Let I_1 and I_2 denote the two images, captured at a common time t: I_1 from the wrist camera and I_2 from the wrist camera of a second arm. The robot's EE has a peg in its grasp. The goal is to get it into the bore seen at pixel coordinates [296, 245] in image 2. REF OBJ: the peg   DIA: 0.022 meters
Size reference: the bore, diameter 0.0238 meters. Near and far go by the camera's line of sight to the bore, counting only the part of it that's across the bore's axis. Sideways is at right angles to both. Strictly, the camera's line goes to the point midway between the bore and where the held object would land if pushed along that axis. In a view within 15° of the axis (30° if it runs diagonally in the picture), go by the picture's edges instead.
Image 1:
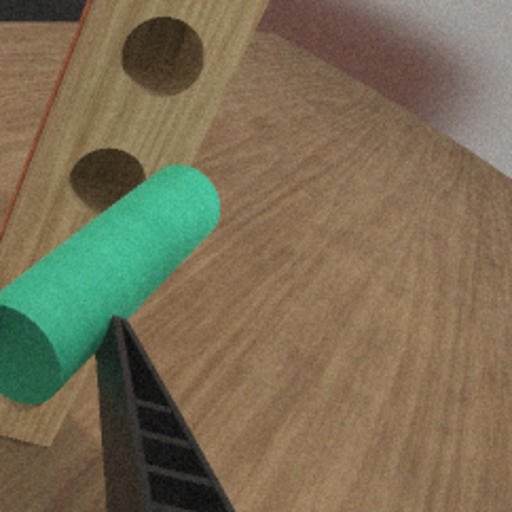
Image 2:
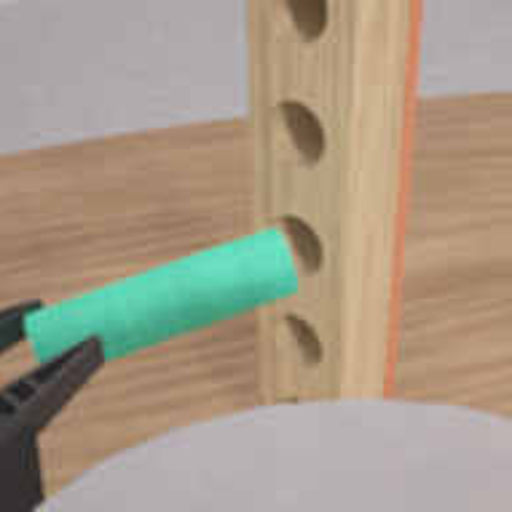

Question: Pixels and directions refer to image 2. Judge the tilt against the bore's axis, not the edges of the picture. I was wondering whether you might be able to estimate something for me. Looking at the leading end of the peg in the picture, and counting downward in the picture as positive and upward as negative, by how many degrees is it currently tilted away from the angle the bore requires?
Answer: +15°

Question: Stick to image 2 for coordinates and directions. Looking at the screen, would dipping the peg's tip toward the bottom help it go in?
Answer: No

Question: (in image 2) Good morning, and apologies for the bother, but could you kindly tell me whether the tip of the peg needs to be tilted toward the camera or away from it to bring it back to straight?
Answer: Away

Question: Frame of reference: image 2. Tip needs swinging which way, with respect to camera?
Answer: Away from the camera.

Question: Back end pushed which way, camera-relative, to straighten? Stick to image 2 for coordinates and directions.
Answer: Toward the camera.

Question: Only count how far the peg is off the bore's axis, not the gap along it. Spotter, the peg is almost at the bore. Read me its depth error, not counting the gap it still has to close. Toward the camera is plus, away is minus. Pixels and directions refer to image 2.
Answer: +19.1 mm

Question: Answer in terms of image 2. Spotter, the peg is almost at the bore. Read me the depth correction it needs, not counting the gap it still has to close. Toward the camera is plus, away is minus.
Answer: -19.1 mm
